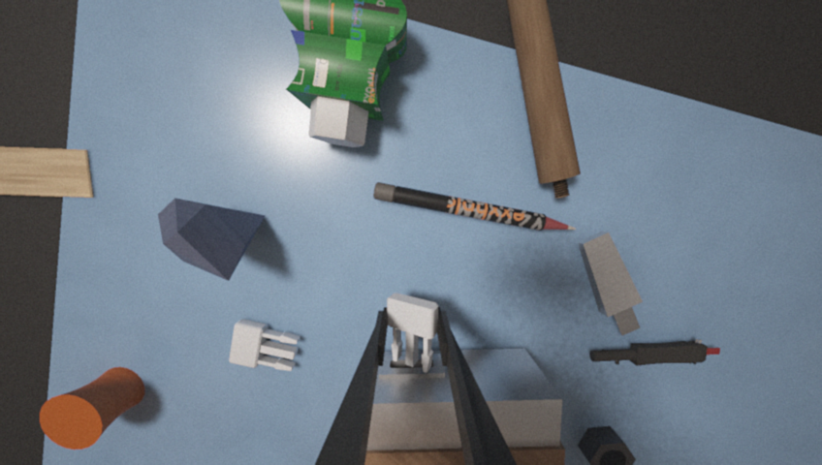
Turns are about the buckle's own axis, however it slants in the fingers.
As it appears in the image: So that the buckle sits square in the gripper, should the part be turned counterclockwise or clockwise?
counterclockwise
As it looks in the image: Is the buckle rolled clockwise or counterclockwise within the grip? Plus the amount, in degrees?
clockwise, 28°
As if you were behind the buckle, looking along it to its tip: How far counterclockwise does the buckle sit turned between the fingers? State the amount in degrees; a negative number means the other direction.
-28
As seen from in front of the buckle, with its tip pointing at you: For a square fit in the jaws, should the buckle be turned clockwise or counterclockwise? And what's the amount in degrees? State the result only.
clockwise, 28°
